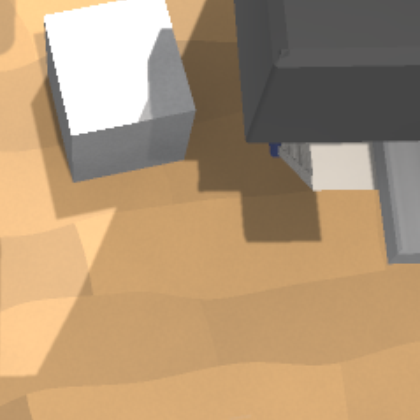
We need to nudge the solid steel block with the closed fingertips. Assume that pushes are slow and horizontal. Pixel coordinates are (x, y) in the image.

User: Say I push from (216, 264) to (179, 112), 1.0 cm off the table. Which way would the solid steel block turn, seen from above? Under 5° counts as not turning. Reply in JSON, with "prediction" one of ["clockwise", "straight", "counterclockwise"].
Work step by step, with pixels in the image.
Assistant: In the image, it goes mostly up.
The center of mass is at (116, 90). Projected to the push's height, it's at (115, 97).
The push's line passes right of the center of mass.
Pushing up, right of the center of mass, turns it counterclockwise.
Answer: {"prediction": "counterclockwise"}
